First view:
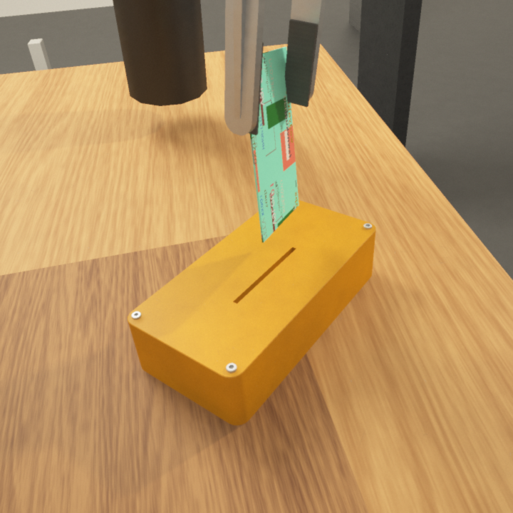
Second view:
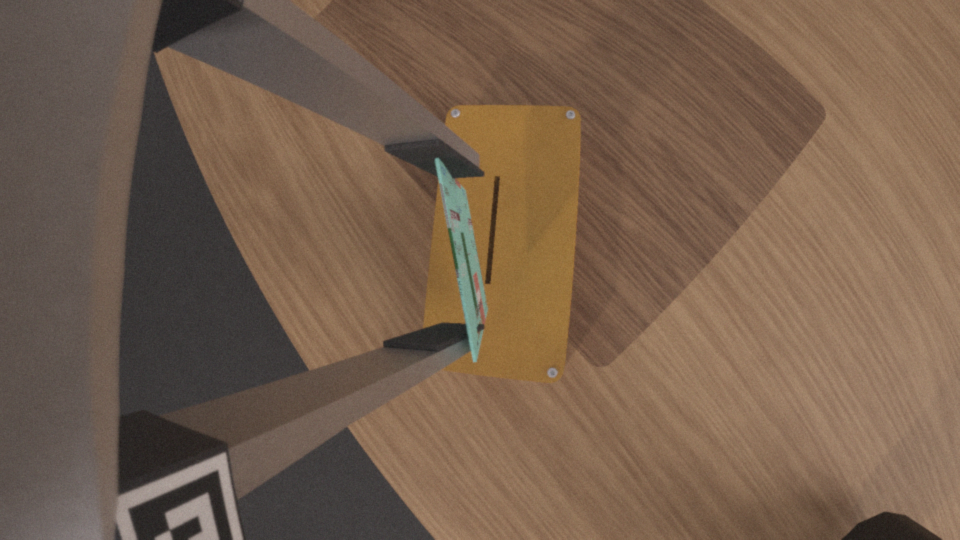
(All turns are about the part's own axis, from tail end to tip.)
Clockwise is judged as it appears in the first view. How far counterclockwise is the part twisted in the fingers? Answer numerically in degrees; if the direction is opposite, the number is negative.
10
